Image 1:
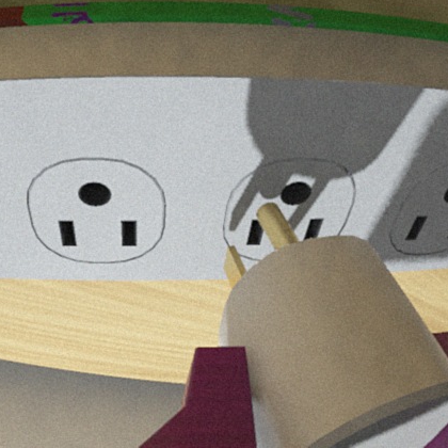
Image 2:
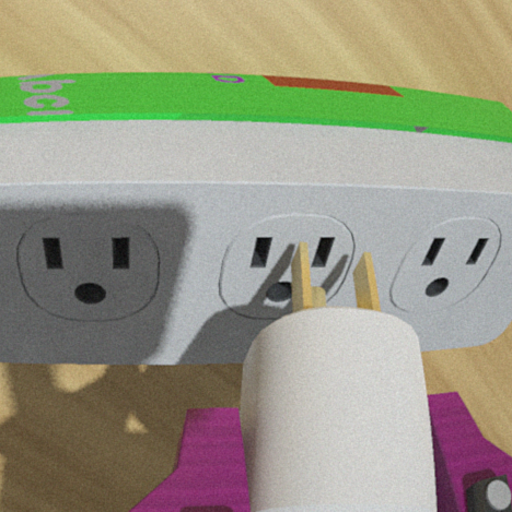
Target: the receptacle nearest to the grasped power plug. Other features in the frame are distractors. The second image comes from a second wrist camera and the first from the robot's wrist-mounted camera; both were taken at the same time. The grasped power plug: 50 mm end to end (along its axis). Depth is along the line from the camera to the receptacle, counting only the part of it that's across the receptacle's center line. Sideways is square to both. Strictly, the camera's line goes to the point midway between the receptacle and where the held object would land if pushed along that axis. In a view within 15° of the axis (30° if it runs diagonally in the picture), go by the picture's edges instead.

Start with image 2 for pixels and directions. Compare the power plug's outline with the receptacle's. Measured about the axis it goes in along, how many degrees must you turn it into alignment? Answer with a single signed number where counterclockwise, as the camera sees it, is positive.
+2 degrees

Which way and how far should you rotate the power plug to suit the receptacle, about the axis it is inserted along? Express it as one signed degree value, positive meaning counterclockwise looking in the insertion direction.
+2°

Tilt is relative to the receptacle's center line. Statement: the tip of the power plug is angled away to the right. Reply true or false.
true

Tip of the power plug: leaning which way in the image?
Right

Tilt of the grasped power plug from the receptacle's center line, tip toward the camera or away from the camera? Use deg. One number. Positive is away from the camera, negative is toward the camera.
-1

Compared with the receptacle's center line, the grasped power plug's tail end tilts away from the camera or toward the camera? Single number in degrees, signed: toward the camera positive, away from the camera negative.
-1

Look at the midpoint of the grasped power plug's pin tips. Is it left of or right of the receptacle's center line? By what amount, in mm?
right, 6.6 mm
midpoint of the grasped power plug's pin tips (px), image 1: (261, 233)
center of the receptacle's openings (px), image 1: (289, 214)
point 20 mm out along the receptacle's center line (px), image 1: (312, 294)
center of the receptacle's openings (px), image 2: (287, 271)
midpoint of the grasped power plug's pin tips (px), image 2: (322, 273)
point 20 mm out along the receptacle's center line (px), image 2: (310, 353)
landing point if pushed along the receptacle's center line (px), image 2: (318, 263)
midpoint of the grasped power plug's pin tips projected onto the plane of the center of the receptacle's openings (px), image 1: (258, 223)

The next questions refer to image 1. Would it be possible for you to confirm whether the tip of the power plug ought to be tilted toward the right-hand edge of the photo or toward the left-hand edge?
It ought to be tilted toward the right-hand edge.

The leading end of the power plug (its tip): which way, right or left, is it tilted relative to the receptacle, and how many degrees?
Left, 11°
